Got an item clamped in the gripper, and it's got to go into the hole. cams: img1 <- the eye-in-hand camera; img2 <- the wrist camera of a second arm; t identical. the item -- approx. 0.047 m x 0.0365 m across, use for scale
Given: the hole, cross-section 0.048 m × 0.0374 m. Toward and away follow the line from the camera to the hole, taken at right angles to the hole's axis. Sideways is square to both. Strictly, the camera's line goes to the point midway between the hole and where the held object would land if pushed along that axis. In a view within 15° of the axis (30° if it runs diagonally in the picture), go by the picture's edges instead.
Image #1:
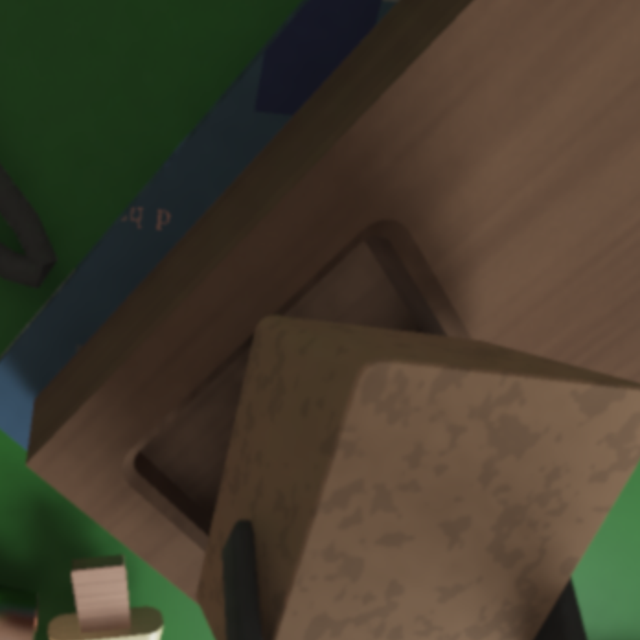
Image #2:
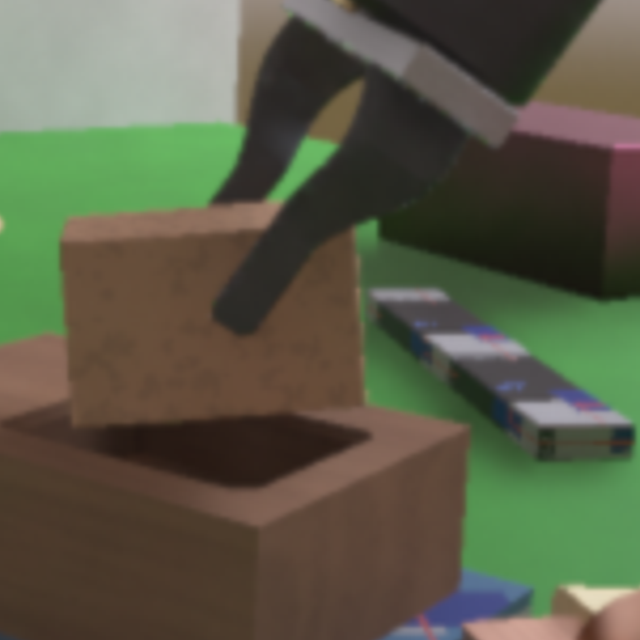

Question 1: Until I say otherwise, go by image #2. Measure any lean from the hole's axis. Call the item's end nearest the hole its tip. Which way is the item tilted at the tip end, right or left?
Right

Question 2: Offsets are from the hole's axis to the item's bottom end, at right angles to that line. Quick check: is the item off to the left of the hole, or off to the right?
It's off to the right.

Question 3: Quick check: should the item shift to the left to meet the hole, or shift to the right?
It should shift to the left.

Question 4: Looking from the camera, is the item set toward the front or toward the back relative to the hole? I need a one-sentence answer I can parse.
It is set toward the back.

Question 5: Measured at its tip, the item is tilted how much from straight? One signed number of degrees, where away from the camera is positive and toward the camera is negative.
-3°

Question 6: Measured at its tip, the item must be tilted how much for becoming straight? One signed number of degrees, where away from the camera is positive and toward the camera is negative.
+3°

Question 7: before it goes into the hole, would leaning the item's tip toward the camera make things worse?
yes
